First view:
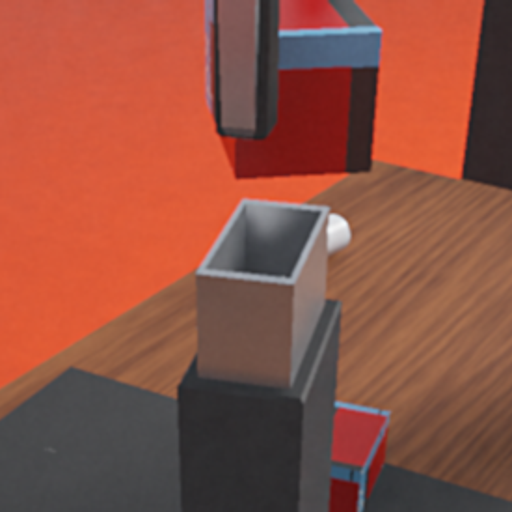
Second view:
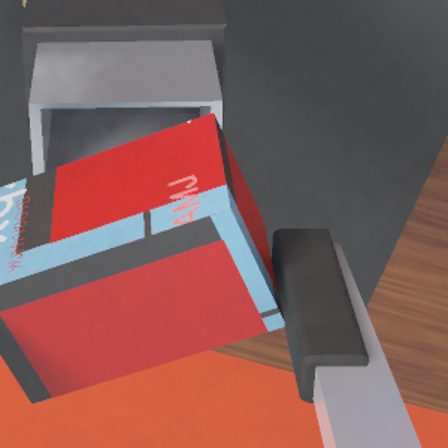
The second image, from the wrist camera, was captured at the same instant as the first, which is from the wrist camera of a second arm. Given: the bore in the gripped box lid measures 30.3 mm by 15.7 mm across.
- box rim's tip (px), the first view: x=266, y=238
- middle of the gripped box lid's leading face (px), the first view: x=282, y=135
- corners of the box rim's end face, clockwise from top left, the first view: x=242, y=198, x=330, y=207, x=294, y=284, x=195, y=273
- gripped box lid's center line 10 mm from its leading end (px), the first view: x=284, y=67
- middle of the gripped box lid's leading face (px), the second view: x=124, y=204
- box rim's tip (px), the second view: x=126, y=143
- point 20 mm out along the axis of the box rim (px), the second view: x=128, y=234
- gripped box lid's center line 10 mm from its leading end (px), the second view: x=124, y=257
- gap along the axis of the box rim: 16.5 mm
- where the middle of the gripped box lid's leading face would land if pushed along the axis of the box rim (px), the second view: x=122, y=132
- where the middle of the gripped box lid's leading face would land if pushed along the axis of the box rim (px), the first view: x=279, y=238
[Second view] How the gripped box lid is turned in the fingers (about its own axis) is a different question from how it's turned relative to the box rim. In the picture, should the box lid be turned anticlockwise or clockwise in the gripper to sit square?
clockwise
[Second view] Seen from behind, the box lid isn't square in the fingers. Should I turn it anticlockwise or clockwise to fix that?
clockwise
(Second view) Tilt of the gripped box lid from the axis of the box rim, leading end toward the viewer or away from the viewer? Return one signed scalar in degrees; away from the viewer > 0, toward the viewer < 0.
0
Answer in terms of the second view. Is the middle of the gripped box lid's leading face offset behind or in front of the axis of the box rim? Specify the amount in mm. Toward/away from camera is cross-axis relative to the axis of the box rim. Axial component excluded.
2.1 mm in front
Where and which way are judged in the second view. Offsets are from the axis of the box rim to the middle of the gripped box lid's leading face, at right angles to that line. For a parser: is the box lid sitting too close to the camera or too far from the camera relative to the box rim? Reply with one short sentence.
It is too close to the camera.
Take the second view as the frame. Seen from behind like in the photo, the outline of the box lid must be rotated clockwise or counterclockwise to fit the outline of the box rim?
clockwise
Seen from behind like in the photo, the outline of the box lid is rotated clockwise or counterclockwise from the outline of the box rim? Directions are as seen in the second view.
counterclockwise
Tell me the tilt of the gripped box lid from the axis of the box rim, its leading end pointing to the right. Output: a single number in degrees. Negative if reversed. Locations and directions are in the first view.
0
